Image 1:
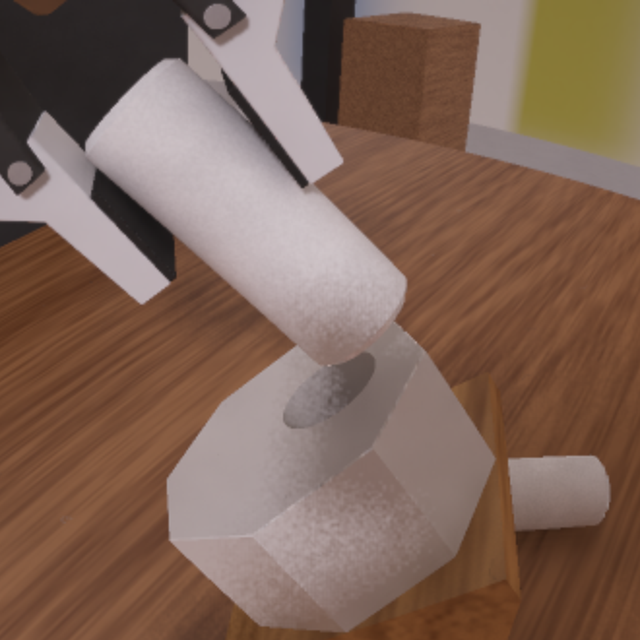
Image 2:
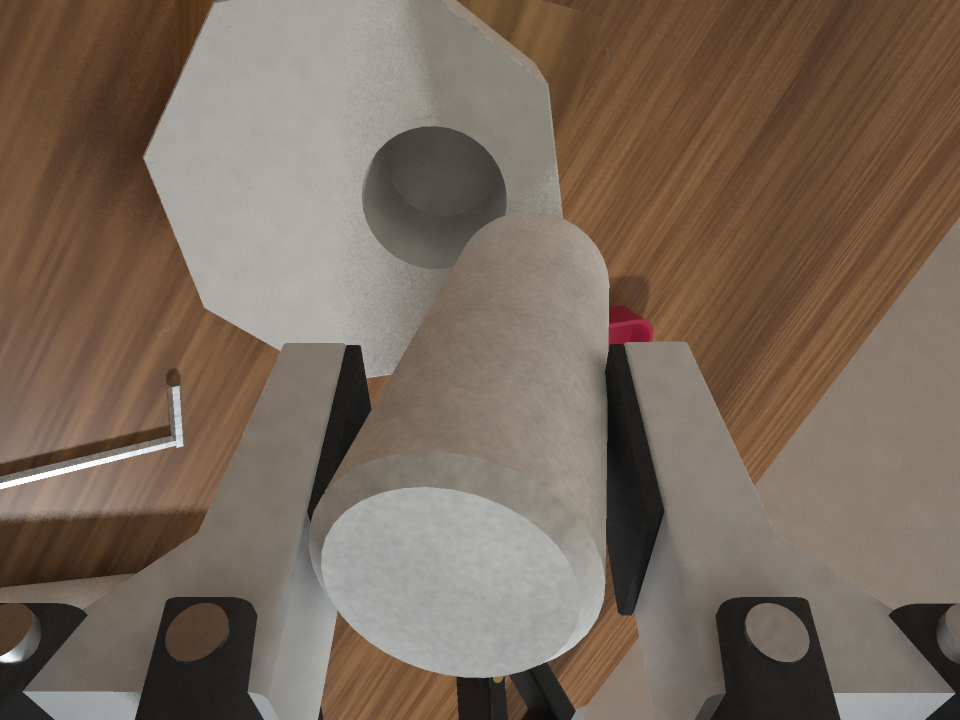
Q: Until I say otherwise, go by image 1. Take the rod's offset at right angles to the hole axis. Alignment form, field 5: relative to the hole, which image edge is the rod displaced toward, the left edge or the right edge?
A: Right edge
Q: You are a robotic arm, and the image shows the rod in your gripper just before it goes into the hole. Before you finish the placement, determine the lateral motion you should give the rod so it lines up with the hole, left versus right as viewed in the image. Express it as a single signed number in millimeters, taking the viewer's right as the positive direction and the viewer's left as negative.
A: -16 mm
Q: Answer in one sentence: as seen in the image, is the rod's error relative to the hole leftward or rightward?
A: Its error is rightward.
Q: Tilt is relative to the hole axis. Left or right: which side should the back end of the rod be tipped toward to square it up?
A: Right
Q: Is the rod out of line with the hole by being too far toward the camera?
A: Yes
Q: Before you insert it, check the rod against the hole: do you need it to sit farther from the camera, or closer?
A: Farther
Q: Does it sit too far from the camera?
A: No.
